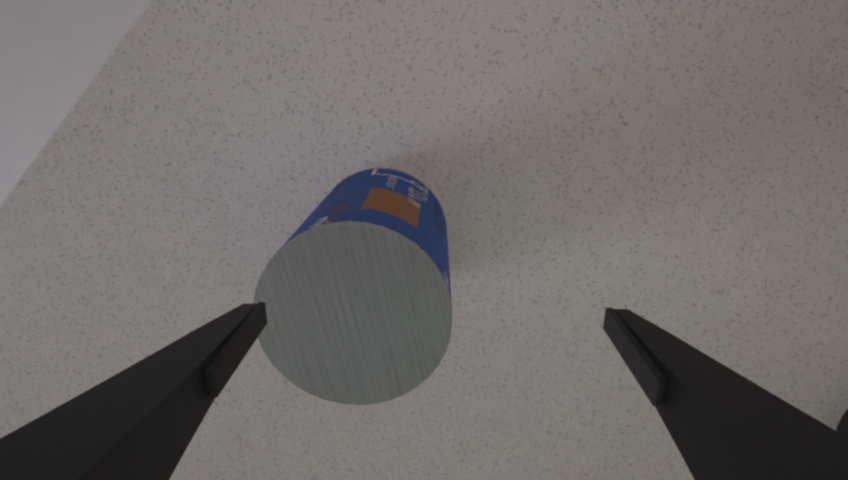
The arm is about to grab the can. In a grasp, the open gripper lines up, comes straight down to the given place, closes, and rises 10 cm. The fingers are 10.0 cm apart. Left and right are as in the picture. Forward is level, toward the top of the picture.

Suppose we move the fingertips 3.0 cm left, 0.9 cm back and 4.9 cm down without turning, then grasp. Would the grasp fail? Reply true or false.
false

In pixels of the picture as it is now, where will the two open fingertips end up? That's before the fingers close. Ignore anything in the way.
(233, 276) and (484, 280)

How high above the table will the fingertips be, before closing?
9.3 cm
